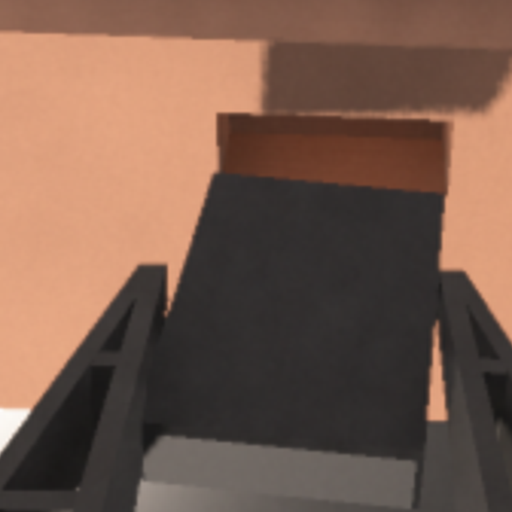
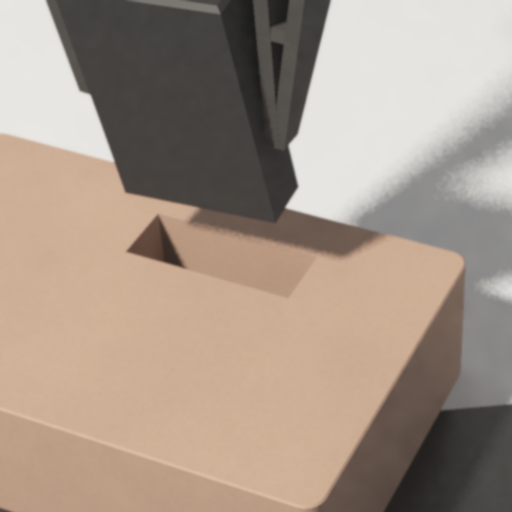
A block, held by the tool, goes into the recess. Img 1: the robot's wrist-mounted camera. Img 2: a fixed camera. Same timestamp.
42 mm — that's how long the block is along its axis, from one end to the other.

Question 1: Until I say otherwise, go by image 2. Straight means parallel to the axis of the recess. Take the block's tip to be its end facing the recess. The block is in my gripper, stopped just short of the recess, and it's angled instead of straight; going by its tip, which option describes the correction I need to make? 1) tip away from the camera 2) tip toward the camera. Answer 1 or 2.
2

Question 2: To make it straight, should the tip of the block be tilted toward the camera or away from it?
The tip should be tilted 3° toward the camera.

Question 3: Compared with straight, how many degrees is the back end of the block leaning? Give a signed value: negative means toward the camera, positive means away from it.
-3°

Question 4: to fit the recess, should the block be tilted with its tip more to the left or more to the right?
left

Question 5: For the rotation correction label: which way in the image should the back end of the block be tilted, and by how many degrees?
Right, 8°
